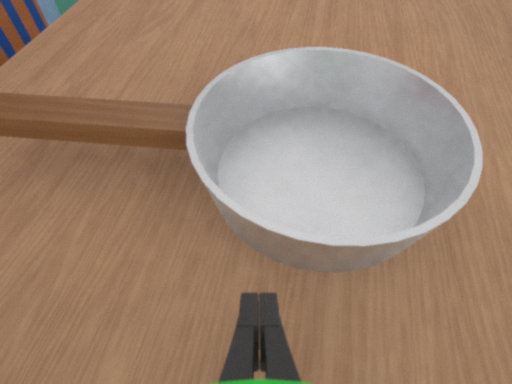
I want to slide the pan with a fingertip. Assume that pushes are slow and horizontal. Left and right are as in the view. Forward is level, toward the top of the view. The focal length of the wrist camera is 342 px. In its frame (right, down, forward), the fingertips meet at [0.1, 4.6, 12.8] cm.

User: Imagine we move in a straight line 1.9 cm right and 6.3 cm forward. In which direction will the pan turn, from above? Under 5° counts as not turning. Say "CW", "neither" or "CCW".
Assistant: neither

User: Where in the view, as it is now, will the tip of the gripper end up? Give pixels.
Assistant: [296, 183]

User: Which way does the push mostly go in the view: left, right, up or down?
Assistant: up

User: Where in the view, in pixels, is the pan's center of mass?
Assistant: [305, 156]

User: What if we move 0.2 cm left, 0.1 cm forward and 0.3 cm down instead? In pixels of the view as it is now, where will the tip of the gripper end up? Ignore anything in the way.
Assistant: [254, 313]

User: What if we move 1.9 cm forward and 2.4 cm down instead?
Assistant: [259, 289]

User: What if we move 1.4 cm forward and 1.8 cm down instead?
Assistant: [259, 294]
